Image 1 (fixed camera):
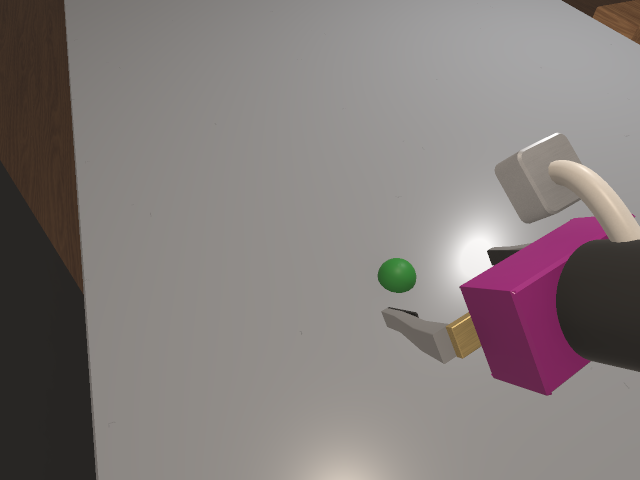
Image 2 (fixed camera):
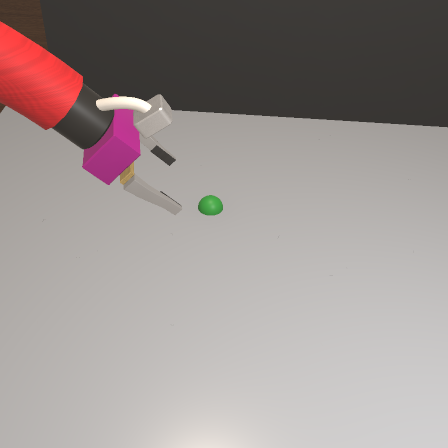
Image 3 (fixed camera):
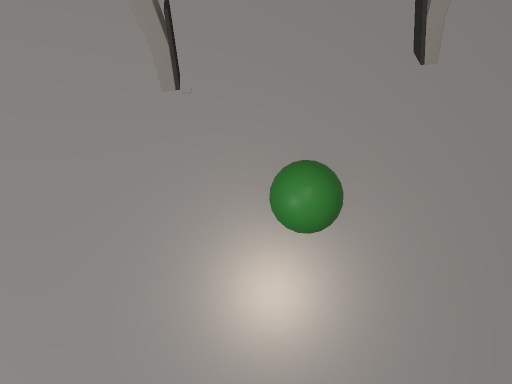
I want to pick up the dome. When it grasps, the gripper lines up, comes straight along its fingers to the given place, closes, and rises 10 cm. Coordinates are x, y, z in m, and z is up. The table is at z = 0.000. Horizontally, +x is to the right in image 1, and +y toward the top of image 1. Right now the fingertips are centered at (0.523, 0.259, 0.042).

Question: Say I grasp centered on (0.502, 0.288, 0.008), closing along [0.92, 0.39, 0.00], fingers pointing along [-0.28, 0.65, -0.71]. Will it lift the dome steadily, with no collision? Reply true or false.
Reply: false
